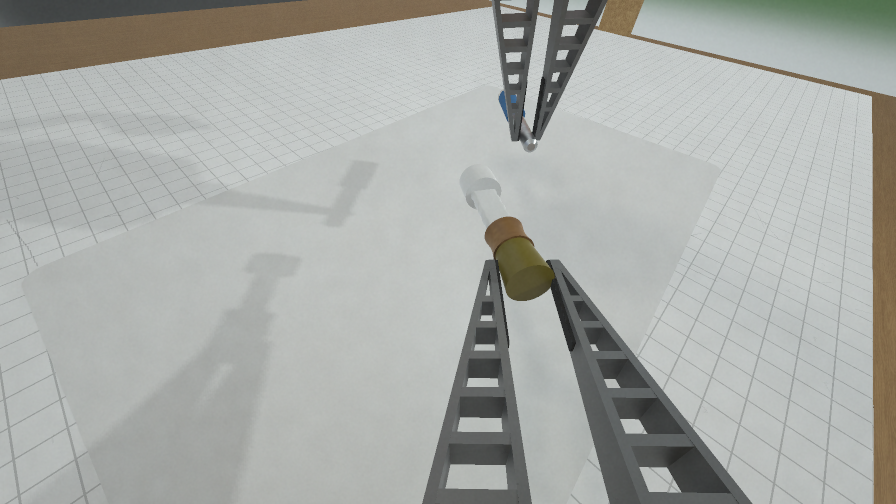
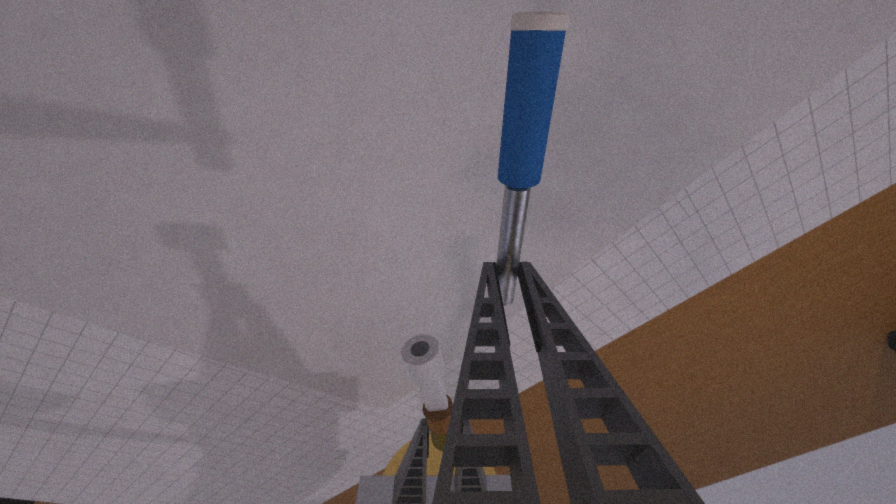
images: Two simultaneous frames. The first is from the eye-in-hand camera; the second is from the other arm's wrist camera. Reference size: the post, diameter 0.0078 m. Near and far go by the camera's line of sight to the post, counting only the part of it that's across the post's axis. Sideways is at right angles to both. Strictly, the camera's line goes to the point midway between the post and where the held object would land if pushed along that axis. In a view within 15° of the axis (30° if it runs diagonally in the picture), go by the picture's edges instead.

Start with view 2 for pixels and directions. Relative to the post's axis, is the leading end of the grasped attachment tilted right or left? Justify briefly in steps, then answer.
Leading end at (419, 348)
50 mm back along its center line: (439, 414)
If it were straight, that would be at (423, 413)
The difference has a component of 16.0 px right
At about 1.94 px/mm, that's 16.0 / 1.94 = 8.2 mm
Its tail end leans asin(8.2 / 50) = 9° that way, so its leading end points left
=> left

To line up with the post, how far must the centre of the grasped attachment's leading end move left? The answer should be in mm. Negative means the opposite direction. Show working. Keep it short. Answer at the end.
Leading end at (419, 348), post at (502, 302)
Gap along the axis ≈ 28.7 mm
Pushed straight on, it lands at (416, 298)
Its miss has a component of 86.0 px left
Scale that way ≈ 2.63 px/mm
Offset = 86.0 / 2.63 = 32.7 mm
=> -32.7

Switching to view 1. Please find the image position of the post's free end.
(531, 147)

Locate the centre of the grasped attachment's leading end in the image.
(476, 179)

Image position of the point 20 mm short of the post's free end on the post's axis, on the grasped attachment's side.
(539, 164)

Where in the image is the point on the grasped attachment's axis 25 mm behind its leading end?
(490, 207)

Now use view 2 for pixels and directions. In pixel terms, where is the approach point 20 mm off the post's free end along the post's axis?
(497, 338)

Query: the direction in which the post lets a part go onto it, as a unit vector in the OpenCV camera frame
[0.01, -0.84, -0.55]

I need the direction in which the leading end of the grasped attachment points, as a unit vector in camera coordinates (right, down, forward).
[-0.16, -0.83, -0.53]

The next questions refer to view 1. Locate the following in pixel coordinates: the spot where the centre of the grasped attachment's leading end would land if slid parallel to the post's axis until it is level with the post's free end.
(471, 153)
